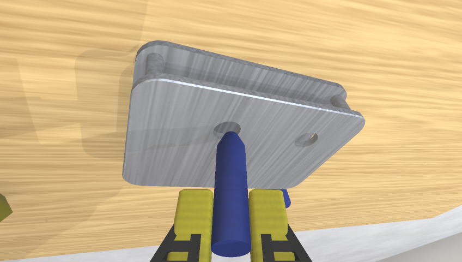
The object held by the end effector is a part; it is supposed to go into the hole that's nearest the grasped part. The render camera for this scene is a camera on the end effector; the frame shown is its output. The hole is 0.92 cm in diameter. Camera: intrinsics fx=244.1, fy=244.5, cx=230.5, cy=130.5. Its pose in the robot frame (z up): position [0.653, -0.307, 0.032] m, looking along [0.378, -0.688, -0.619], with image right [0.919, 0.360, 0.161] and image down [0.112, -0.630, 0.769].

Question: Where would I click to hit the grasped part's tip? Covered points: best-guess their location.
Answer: [231, 136]
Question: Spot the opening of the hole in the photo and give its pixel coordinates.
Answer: [227, 130]
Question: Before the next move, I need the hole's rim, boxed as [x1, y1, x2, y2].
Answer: [213, 121, 240, 139]
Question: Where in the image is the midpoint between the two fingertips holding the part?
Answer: [231, 199]
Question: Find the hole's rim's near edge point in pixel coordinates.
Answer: [225, 121]
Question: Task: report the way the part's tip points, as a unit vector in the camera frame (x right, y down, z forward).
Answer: [0.00, -0.67, 0.75]
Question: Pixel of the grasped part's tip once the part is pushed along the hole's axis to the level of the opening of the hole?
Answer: [230, 131]
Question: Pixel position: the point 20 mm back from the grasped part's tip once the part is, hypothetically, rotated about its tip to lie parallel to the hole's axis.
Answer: [242, 193]
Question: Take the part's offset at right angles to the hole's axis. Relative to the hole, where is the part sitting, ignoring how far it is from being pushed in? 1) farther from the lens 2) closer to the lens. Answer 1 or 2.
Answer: 1
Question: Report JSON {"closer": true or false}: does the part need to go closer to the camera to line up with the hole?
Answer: {"closer": true}
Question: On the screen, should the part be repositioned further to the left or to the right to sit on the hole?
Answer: It should be repositioned further to the left.
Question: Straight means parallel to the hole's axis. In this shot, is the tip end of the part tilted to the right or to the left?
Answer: It's tilted to the right.
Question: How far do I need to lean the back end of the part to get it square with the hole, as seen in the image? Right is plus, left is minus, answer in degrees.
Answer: 8.0°
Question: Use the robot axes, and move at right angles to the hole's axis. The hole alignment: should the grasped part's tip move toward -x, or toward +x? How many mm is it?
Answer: 1.2 mm -x
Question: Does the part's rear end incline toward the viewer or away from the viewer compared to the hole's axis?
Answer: toward
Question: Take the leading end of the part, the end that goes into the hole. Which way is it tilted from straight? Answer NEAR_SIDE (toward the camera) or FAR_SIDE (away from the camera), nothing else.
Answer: FAR_SIDE
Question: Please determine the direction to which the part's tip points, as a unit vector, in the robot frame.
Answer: [0.21, -0.09, -0.97]
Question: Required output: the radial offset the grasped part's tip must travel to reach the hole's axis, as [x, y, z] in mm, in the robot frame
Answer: [-1.2, 0.4, 0.0]
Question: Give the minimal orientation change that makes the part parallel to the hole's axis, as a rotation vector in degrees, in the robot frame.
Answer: [5, 12, 0]
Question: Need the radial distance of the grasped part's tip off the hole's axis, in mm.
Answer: 1.3
